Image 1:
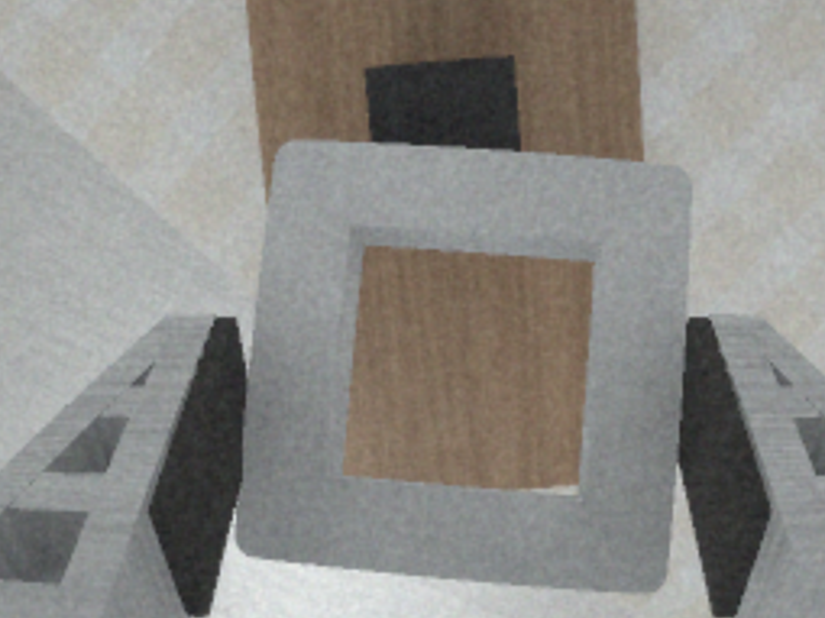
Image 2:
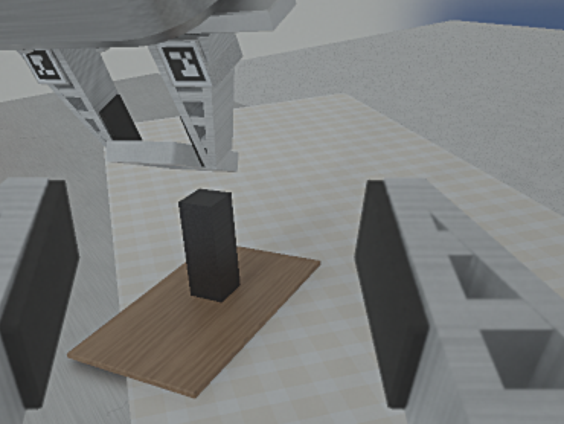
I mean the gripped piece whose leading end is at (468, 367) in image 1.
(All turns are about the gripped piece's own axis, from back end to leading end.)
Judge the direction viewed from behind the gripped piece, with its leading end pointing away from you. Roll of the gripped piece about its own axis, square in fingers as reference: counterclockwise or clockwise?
Clockwise
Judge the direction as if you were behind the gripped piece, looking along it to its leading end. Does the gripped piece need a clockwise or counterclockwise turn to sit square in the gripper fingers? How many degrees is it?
Counterclockwise, 5°
